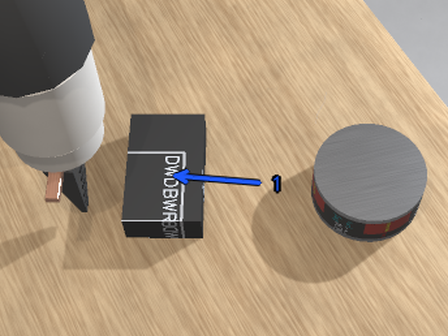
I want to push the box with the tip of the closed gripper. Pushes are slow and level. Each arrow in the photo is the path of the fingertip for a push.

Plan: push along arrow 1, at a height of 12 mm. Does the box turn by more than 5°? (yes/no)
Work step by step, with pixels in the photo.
The push goes from (258, 182) to (176, 175).
In the photo, it goes mostly left.
The center of mass is at (166, 174).
The push's line passes through the center of mass.
Pushing left, through the center of mass, slides it with almost no turn.
Answer: no
